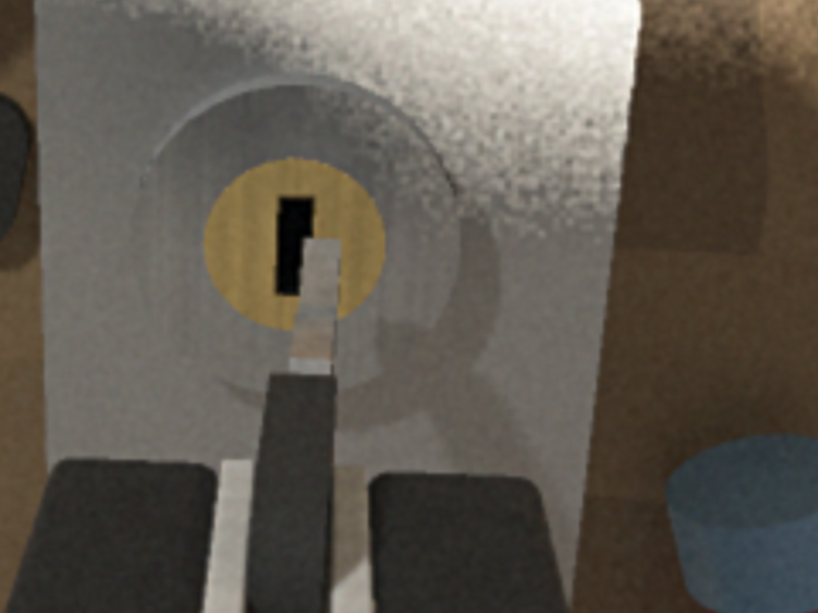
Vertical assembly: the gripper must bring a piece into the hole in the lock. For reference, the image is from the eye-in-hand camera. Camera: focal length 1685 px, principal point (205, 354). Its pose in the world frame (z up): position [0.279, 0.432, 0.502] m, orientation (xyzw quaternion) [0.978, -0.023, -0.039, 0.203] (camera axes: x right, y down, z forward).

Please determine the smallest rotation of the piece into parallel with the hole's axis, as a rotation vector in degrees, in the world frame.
[-5, 2, 0]
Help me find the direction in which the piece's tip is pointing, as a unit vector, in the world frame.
[0.04, 0.09, -1.00]
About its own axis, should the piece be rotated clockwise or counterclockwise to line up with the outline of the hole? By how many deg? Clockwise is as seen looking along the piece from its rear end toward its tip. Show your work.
Across its tip, its midline runs from (305, 266) to (340, 268)
Matched to the hole, that would run from (305, 266) to (340, 268)
So it's rolled about 0°
Answer: 0 degrees
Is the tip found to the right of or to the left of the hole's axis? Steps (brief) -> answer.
Tip at (322, 267), hole at (294, 246)
Gap along the axis ≈ 5.1 mm
Pushed straight in, it lands at (322, 243)
Its miss has a component of 28.4 px right
Scale that way ≈ 13.27 px/mm
Offset = 28.4 / 13.27 = 2.1 mm
Answer: Right
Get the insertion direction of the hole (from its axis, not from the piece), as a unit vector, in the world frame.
[0.00, 0.00, -1.00]
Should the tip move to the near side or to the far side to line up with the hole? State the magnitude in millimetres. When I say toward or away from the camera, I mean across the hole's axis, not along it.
Far side, 0.3 mm
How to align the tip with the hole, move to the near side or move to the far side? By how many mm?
Far side, 0.3 mm
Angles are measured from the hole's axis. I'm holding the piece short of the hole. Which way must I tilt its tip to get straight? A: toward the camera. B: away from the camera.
B
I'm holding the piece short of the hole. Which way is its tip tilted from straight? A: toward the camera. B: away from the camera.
A
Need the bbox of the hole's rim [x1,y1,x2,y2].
[274, 194, 315, 296]
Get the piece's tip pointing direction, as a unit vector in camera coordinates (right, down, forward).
[0.10, -0.48, 0.87]
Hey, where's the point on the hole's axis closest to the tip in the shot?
(293, 270)
